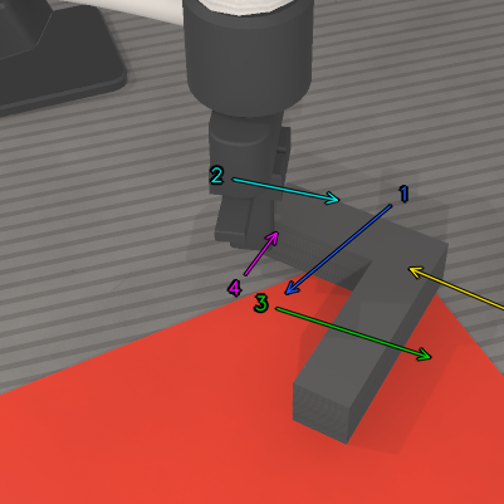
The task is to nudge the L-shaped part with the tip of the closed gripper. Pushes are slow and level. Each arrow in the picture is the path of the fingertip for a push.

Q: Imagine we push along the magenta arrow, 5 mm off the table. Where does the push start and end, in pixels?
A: From (245, 274) to (276, 233)

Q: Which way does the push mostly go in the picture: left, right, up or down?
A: up

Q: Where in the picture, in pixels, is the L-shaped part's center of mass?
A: (356, 295)

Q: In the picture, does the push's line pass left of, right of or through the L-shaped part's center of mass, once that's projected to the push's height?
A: Left of it

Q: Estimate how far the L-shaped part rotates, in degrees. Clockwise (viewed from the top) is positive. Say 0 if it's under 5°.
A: 15
